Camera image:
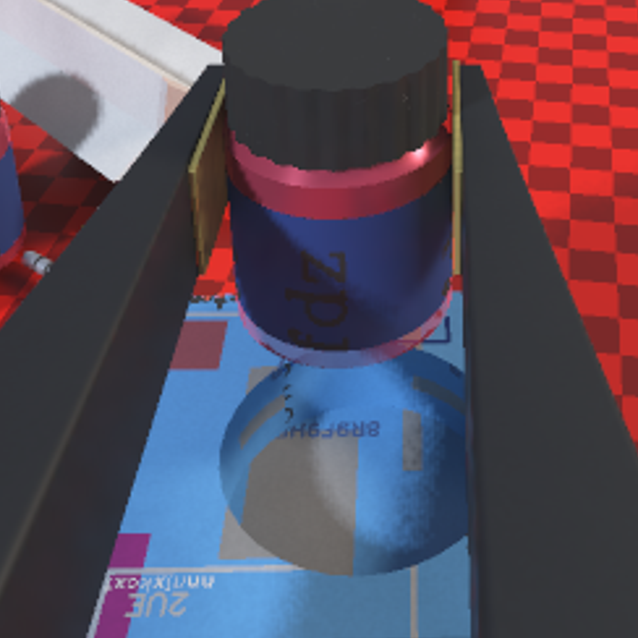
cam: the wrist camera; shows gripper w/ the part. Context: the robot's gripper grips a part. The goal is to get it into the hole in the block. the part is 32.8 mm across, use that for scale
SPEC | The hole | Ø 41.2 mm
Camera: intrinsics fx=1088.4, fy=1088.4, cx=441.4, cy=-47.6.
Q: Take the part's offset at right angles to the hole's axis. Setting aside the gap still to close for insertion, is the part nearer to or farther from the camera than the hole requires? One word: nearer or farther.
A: farther
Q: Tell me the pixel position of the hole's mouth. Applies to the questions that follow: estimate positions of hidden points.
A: (363, 445)
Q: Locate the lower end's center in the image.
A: (345, 299)
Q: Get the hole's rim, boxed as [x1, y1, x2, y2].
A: [219, 342, 504, 575]
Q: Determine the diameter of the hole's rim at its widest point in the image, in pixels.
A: 286 px
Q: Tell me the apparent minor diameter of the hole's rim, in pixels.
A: 232 px
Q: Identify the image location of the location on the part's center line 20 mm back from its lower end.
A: (341, 192)
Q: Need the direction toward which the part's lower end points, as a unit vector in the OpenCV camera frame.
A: [-0.01, 0.92, 0.40]
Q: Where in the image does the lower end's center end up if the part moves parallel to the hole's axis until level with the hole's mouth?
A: (347, 359)
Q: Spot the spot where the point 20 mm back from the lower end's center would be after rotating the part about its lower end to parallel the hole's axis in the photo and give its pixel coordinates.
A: (342, 192)
